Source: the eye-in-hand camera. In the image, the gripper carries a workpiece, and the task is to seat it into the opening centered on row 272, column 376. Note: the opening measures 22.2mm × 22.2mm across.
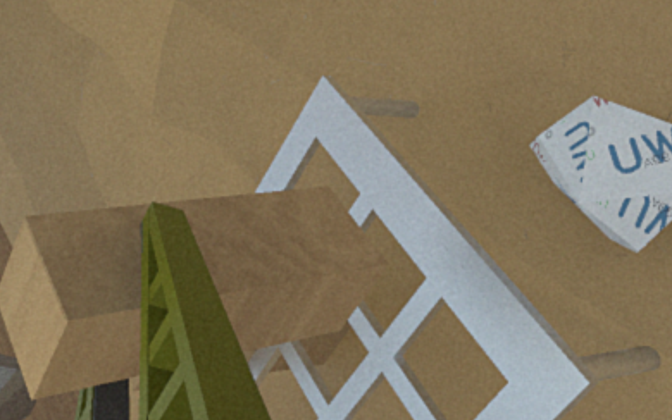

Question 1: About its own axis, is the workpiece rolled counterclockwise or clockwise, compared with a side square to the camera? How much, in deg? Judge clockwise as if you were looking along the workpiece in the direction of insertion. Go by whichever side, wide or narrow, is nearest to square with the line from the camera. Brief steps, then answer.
Across its tip, its midline runs from (307, 219) to (364, 298)
Square to the camera, that would run from (324, 207) to (346, 309)
So it's rolled about 34° counterclockwise
Answer: counterclockwise, 34 deg

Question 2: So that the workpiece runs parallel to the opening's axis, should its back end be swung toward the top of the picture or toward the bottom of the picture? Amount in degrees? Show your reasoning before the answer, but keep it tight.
Tip at (335, 257)
50 mm back along its center line: (135, 289)
If it were straight, that would be at (133, 268)
The difference has a component of 21.0 px toward the bottom of the picture
At about 5.64 px/mm, that's 21.0 / 5.64 = 3.7 mm
Its back end leans asin(3.7 / 50) = 4° that way, so its tip points toward the top of the picture
Answer: up, 4 deg

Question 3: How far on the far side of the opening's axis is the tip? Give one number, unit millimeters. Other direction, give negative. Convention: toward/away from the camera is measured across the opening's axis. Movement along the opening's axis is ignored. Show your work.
Tip at (335, 257), opening at (376, 272)
Gap along the axis ≈ 29.3 mm
Pushed straight in, it lands at (429, 252)
Its miss has a component of 55.5 px to the near side
Scale that way ≈ 3.19 px/mm
Offset = 55.5 / 3.19 = 17.4 mm
Answer: -17.4

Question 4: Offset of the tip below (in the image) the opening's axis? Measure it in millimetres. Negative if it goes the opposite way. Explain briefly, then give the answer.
Tip at (335, 257), opening at (376, 272)
Gap along the axis ≈ 29.3 mm
Pushed straight in, it lands at (429, 252)
Its miss has a component of 17.4 px toward the top of the picture
Scale that way ≈ 4.33 px/mm
Offset = 17.4 / 4.33 = 4.0 mm
Answer: -4.0

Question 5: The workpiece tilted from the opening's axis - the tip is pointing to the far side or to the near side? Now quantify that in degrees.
0 deg

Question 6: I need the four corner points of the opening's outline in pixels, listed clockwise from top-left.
(372, 208), (427, 277), (380, 338), (331, 268)

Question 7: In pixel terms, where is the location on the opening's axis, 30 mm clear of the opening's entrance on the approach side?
(282, 279)

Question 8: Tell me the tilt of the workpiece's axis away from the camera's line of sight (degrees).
47 deg

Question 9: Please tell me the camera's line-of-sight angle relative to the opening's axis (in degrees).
44 deg

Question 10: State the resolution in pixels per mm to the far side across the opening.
3.0
